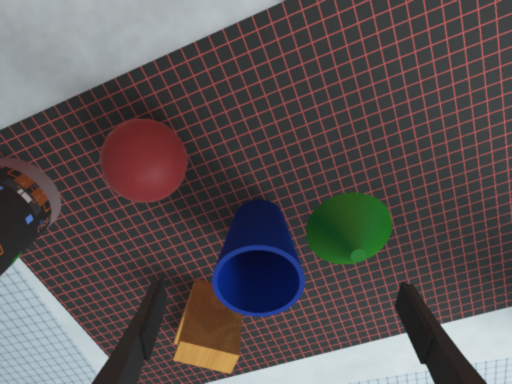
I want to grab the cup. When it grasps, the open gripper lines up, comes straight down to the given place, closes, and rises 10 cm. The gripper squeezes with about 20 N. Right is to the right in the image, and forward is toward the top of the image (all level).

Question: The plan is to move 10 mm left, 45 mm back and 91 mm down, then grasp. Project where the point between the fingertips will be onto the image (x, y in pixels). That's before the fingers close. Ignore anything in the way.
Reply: (257, 247)

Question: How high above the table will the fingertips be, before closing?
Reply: 50 mm

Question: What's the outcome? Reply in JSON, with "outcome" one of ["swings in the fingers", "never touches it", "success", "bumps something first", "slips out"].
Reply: {"outcome": "success"}

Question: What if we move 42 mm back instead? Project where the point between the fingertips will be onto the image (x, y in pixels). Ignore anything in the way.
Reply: (278, 359)

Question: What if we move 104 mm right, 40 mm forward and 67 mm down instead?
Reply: (474, 145)

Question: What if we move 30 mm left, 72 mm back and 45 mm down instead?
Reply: (225, 326)

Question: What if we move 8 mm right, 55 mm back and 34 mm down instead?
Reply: (289, 321)

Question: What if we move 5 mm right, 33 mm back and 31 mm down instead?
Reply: (286, 296)

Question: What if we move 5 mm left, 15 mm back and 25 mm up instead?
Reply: (270, 371)

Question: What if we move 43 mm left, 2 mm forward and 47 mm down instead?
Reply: (195, 226)

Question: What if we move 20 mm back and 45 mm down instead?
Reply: (275, 261)
